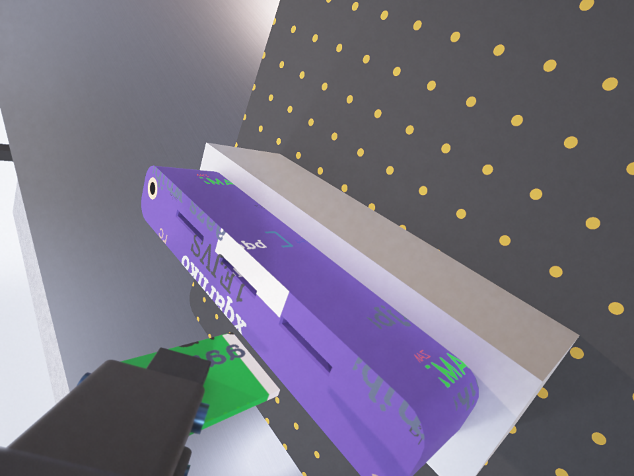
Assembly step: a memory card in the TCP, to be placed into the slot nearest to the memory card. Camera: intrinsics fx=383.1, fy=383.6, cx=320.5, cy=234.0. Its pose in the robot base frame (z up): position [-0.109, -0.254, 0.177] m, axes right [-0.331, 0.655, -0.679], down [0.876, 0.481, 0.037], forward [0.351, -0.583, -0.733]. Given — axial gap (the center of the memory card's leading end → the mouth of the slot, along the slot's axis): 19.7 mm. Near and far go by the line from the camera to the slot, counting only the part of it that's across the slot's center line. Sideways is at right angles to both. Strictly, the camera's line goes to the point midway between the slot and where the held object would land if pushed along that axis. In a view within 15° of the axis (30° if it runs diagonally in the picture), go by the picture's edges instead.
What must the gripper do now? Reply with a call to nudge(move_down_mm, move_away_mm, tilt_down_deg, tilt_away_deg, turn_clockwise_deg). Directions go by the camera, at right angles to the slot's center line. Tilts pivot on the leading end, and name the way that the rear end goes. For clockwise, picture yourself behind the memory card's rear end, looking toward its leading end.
nudge(0.0, 0.0, 0, 0, 0)
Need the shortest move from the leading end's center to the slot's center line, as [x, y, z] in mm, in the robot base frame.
[0.0, 0.0, 0.0]
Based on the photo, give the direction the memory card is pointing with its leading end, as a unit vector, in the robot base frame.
[0.00, 0.00, -1.00]
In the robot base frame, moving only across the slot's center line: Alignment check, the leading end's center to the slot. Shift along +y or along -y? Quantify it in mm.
0.0 mm
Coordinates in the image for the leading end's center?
[254, 361]
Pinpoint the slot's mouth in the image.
[304, 344]
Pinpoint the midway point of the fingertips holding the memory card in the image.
[180, 373]
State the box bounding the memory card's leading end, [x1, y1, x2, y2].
[231, 331, 280, 395]
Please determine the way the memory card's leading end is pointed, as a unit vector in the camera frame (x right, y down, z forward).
[0.68, -0.04, 0.73]
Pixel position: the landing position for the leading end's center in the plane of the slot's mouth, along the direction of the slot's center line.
[304, 344]
